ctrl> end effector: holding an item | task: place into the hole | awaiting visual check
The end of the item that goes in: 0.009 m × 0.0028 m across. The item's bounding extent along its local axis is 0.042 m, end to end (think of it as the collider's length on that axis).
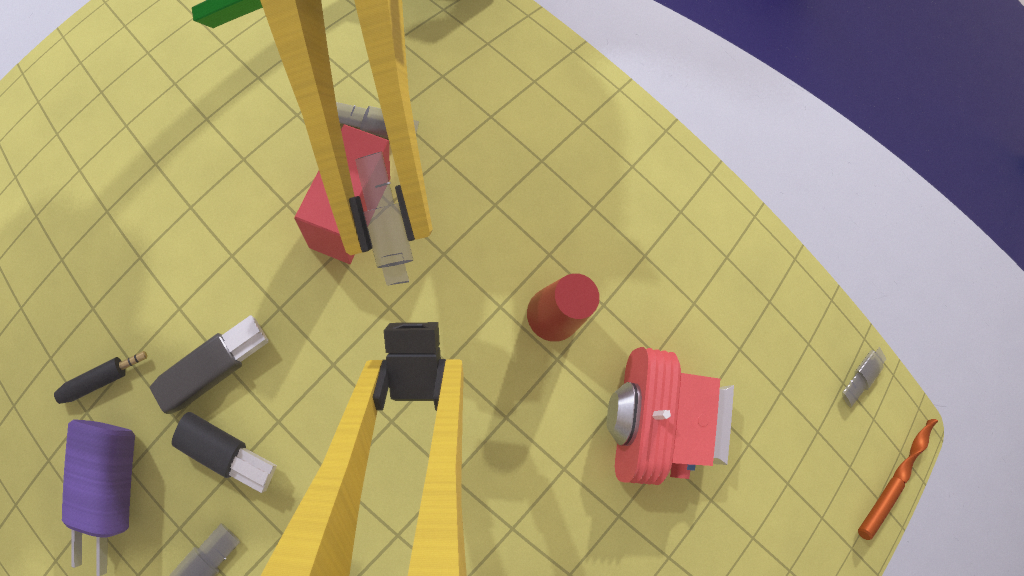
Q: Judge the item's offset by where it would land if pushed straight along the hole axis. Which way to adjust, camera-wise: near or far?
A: Near.
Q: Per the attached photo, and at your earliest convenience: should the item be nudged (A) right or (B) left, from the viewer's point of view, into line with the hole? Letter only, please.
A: A
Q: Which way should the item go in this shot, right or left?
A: It should go right.
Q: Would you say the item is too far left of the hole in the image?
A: Yes
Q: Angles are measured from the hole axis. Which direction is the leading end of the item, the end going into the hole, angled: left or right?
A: right
